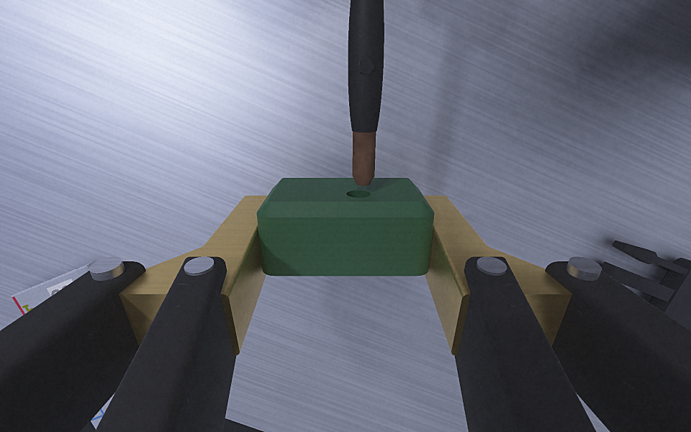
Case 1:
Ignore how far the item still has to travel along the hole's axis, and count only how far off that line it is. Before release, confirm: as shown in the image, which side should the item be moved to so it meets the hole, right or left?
Left
